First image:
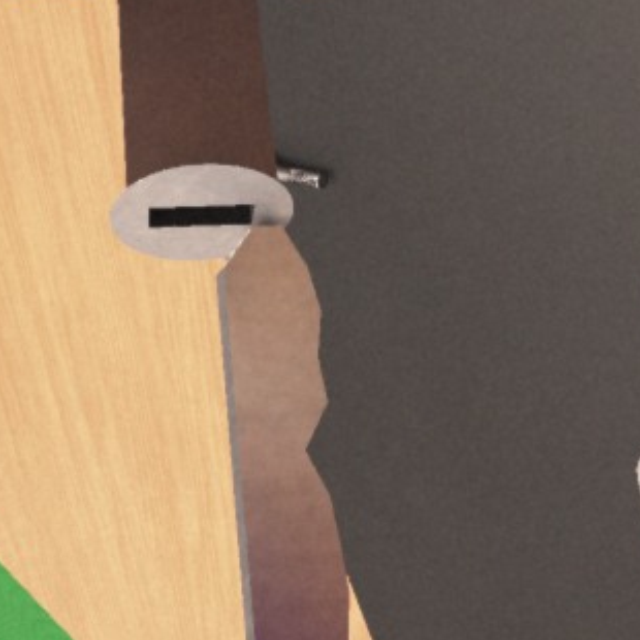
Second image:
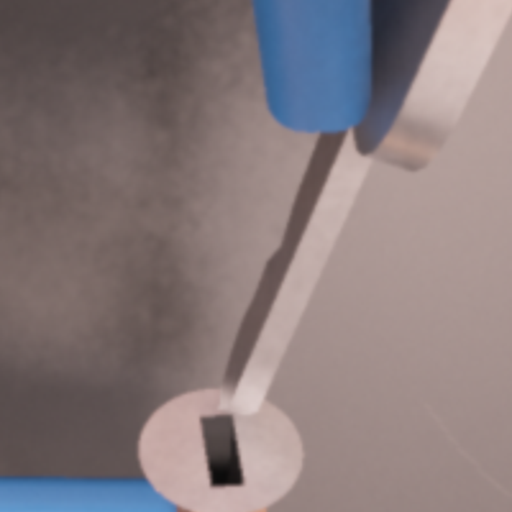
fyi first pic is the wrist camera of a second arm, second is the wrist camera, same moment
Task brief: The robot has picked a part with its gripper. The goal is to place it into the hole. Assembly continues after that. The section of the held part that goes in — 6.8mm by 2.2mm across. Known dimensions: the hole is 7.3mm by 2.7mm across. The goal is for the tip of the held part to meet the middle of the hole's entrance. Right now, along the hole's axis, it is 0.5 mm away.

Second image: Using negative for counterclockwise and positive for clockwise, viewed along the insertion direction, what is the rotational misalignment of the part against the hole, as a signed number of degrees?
+9°

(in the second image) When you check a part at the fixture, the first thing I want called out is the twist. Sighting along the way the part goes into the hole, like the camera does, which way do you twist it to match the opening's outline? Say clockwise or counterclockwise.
counterclockwise

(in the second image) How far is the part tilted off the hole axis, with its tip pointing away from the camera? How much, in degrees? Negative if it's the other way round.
-4

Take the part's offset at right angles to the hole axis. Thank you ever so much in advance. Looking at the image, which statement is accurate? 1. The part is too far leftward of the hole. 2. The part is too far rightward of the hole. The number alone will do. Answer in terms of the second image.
2

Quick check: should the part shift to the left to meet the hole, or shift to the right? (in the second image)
It should shift to the left.

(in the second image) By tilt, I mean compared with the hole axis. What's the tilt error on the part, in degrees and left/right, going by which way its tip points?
14° left

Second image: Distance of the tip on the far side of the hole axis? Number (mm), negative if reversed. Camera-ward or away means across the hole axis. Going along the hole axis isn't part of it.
4.6

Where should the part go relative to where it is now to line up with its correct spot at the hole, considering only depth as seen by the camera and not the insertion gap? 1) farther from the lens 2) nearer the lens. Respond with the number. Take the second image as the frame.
2

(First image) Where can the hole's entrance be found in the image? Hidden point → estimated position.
x=201, y=215

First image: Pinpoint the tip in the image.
x=262, y=230

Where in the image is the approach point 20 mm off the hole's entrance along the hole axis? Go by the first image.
x=223, y=493

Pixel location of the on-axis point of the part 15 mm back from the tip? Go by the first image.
x=282, y=442

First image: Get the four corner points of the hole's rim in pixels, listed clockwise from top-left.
x=148, y=207, x=255, y=203, x=251, y=223, x=148, y=227

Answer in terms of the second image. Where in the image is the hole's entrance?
x=221, y=450

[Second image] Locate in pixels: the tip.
x=233, y=403

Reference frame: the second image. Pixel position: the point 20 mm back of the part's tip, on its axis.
x=314, y=216

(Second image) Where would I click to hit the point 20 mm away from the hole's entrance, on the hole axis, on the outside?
x=233, y=266

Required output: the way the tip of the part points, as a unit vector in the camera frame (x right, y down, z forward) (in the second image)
[-0.39, 0.60, 0.69]

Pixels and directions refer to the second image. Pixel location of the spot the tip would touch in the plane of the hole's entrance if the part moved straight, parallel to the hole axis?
x=232, y=406

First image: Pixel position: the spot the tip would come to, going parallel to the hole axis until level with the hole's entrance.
x=262, y=224

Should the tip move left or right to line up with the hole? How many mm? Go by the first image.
left, 4.2 mm

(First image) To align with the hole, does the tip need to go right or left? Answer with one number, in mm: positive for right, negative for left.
-4.2
